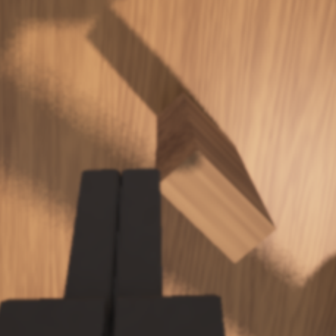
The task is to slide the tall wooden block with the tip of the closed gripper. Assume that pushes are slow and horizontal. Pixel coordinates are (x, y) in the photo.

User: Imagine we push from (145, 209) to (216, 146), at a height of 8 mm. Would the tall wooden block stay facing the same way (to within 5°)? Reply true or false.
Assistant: false
